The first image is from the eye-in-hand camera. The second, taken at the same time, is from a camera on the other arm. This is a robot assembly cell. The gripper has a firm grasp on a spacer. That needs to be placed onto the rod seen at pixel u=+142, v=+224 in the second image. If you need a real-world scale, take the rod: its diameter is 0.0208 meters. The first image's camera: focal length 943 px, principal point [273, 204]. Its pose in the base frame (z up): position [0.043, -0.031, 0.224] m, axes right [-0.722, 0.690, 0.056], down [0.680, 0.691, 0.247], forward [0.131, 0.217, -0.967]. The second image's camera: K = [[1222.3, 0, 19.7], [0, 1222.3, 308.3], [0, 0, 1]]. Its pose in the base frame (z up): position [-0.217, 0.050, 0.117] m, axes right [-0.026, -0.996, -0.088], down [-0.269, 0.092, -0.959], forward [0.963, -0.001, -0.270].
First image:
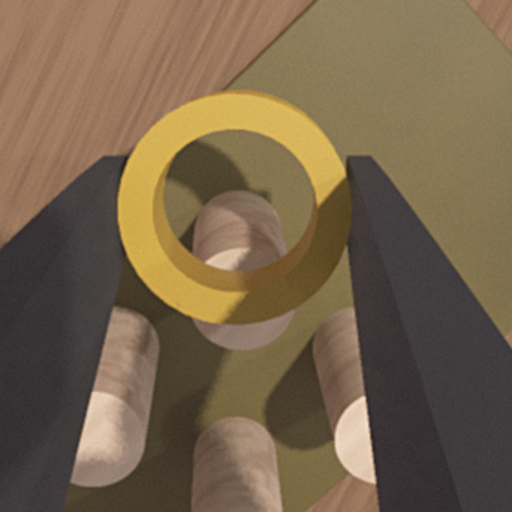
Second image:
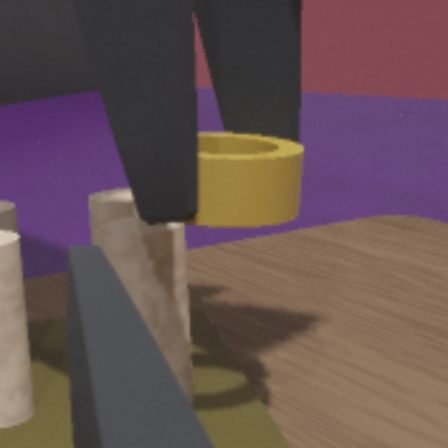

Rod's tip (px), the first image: [242, 299]
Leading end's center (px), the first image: [238, 197]
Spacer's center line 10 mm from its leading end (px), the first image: [236, 206]
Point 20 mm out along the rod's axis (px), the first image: [245, 339]
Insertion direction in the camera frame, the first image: [-0.06, -0.25, 0.97]
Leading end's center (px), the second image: [215, 209]
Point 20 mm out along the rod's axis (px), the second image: [137, 145]
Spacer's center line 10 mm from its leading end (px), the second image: [218, 168]
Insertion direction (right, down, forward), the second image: [0.09, 0.96, 0.27]
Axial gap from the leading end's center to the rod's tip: 5.1 mm
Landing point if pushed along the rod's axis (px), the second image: [216, 230]
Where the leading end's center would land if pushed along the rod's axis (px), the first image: [237, 190]

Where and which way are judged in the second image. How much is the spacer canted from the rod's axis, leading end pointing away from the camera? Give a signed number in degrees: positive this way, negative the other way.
0

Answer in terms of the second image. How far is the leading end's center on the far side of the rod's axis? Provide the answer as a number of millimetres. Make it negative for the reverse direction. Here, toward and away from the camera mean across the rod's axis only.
-12.1

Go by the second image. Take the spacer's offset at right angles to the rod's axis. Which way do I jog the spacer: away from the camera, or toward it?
away

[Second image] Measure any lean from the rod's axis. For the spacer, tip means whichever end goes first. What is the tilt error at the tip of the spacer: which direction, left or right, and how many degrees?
Left, 6°

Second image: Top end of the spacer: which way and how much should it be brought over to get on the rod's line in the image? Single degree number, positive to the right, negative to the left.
-6°

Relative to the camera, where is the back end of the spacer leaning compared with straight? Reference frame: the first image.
Toward the camera
